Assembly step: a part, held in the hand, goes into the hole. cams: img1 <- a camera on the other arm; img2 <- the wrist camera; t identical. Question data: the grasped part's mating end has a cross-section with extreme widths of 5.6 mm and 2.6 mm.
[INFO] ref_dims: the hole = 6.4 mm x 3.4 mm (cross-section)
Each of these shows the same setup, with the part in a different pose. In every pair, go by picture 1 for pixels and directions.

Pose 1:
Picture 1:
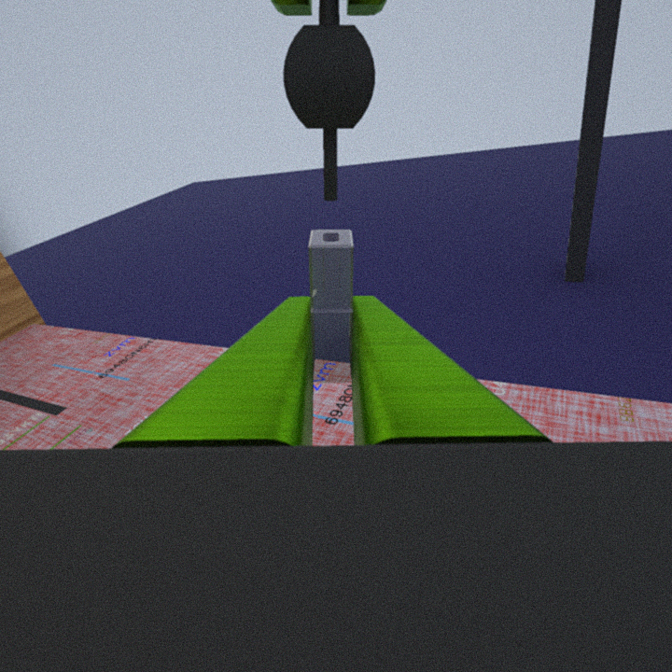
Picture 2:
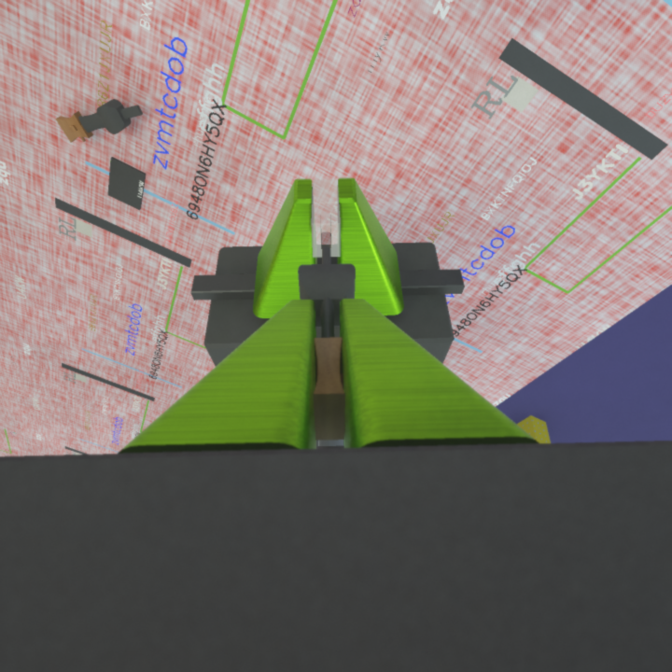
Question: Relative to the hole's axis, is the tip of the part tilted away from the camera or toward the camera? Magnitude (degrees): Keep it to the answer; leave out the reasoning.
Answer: 0°
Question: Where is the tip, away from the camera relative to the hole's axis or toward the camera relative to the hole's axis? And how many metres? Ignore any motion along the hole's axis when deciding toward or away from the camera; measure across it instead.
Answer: 0.0000 m
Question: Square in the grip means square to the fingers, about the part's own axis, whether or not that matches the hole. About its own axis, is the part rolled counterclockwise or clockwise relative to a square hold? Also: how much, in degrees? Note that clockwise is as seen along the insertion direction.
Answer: 0°
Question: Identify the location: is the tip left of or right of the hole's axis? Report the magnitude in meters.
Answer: 0.0000 m
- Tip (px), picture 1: (330, 198)
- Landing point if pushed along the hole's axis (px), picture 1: (331, 236)
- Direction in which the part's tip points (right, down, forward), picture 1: [0.00, 0.87, 0.49]
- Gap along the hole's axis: 0.0077 m

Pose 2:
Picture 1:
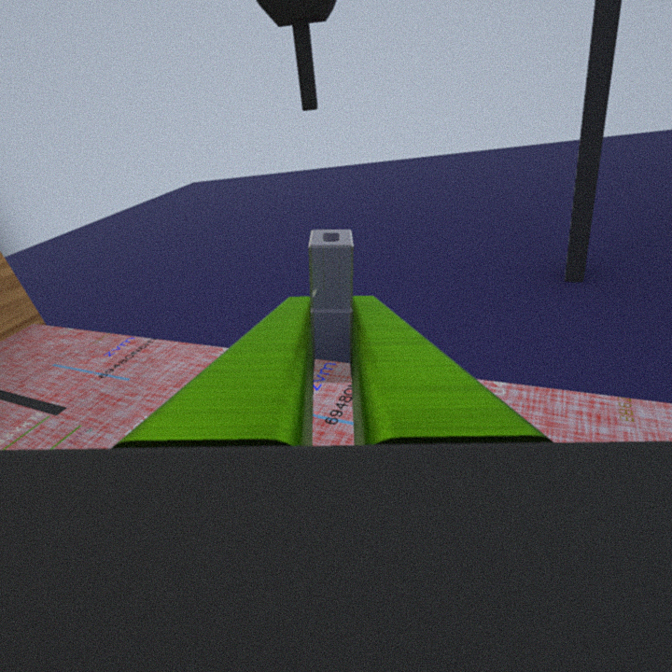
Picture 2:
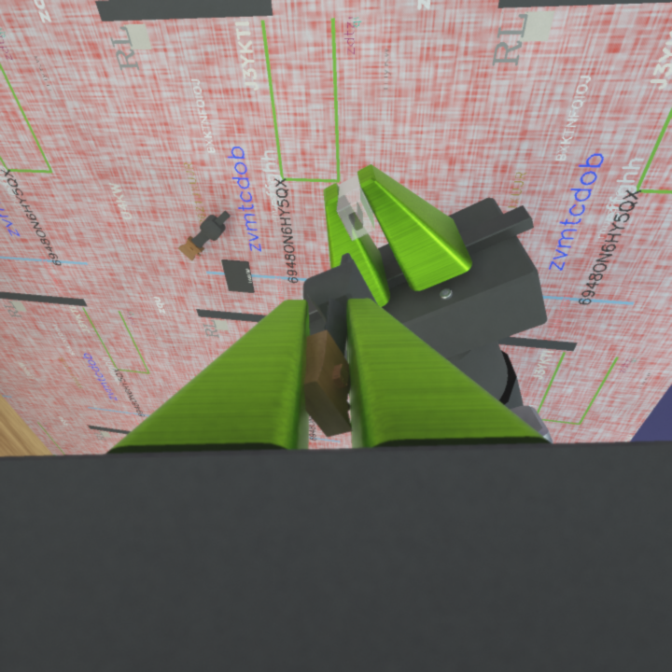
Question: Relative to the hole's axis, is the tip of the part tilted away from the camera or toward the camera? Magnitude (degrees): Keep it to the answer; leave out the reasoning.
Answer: Away, 1°
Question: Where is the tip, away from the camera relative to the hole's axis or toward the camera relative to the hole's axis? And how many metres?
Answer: Toward, 0.0024 m
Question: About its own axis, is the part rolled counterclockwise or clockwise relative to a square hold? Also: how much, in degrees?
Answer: Counterclockwise, 28°
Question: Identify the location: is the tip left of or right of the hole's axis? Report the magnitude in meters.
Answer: Left, 0.0034 m
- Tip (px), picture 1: (310, 109)
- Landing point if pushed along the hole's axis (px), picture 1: (314, 240)
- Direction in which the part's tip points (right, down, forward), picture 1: [0.10, 0.85, 0.51]
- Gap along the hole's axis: 0.0229 m

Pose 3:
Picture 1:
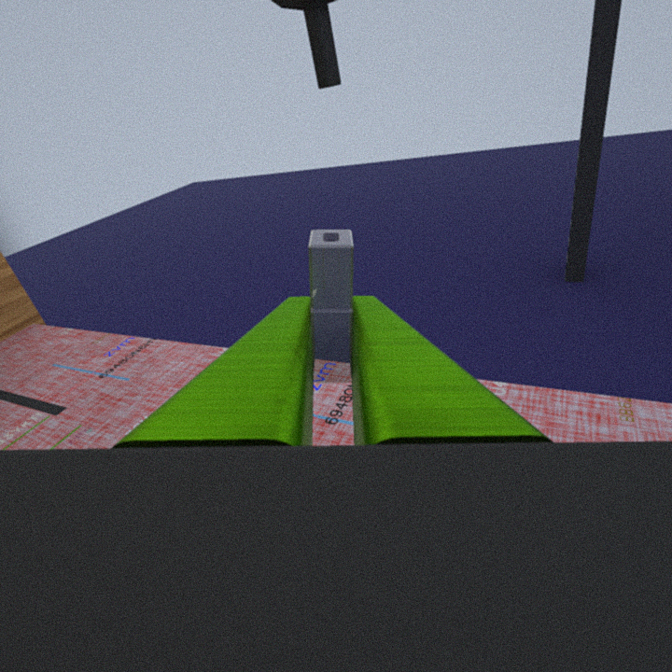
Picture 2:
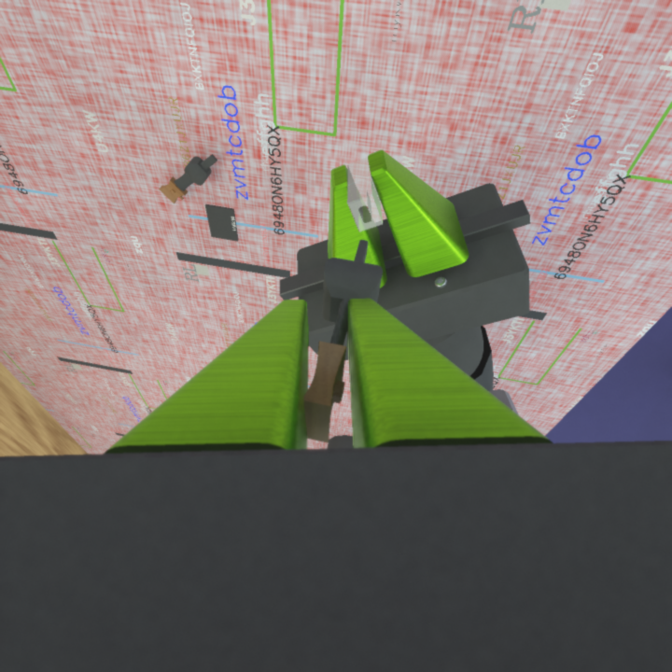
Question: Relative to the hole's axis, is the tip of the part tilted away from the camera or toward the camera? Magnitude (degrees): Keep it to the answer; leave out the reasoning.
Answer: 0°
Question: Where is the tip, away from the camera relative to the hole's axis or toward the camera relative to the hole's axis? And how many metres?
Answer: Away, 0.0041 m
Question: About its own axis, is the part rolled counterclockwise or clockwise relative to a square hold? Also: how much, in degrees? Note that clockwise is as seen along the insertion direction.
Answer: Clockwise, 3°
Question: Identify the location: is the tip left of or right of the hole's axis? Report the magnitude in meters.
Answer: Right, 0.0001 m
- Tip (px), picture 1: (330, 86)
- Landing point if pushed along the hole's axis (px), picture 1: (331, 231)
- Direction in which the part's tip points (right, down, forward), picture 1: [0.20, 0.85, 0.49]
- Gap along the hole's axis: 0.0265 m

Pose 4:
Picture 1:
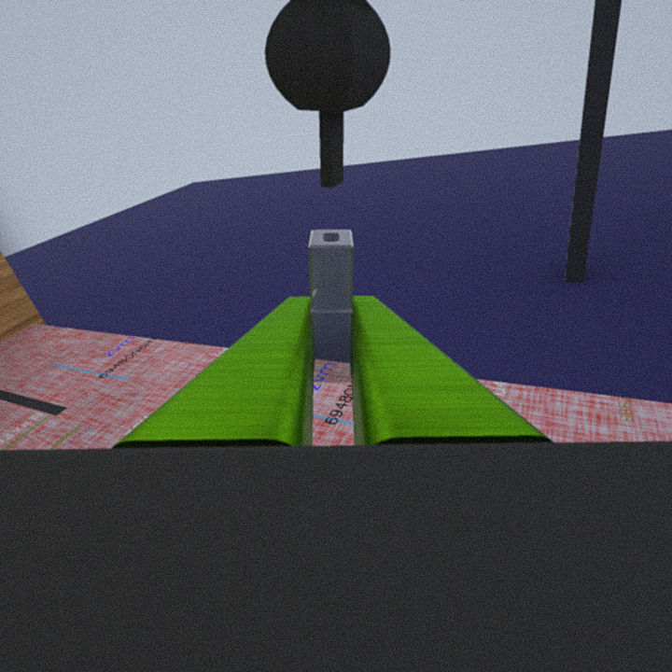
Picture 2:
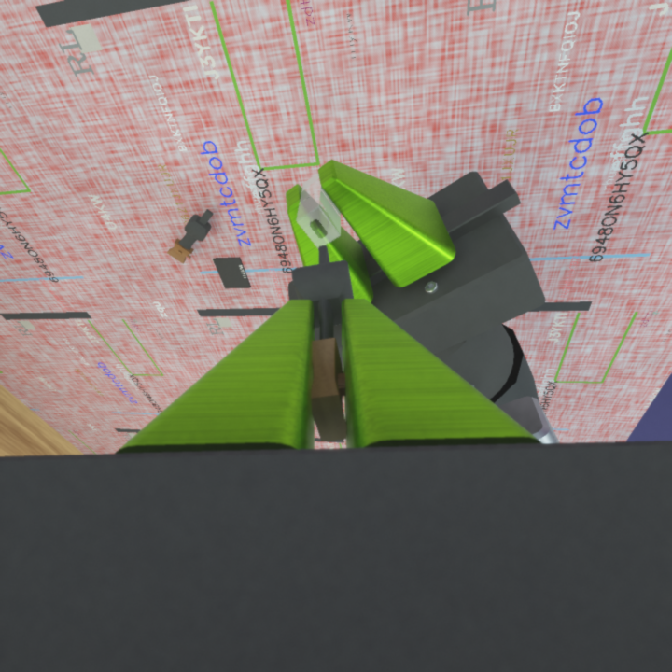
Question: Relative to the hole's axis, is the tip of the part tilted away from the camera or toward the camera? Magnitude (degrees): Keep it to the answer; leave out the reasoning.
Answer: Away, 5°
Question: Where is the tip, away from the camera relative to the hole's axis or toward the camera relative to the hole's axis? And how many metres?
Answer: Toward, 0.0031 m
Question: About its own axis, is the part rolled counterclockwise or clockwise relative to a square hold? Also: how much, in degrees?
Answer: Counterclockwise, 9°
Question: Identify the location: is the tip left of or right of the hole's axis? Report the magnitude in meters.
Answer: Right, 0.0003 m
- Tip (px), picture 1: (332, 183)
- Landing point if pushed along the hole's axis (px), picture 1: (332, 241)
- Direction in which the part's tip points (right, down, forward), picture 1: [0.00, 0.82, 0.57]
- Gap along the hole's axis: 0.0108 m
